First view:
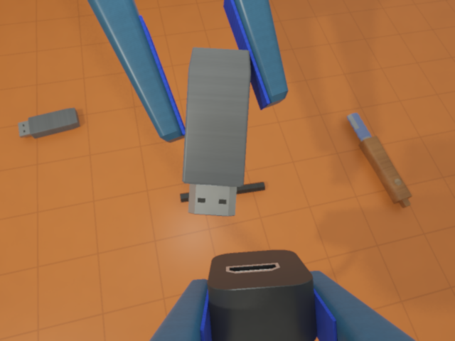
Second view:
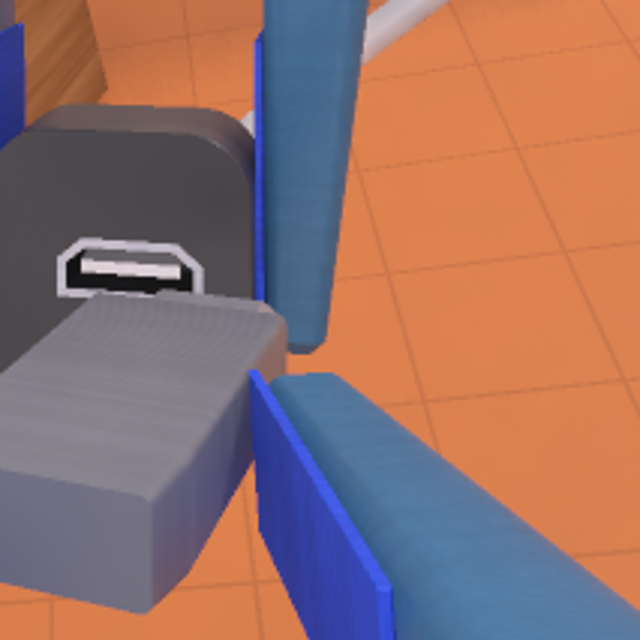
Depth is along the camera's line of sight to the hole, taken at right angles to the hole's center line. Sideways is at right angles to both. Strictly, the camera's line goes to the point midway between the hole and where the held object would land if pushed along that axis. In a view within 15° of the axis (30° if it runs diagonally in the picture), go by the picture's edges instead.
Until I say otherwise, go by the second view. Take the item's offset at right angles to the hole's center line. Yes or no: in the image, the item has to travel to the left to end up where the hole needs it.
Yes
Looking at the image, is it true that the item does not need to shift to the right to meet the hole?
Yes
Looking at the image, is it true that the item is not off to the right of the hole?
No
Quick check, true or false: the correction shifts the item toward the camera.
False
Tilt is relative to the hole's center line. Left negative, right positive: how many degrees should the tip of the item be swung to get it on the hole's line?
-8°
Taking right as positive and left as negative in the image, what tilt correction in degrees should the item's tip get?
-8°
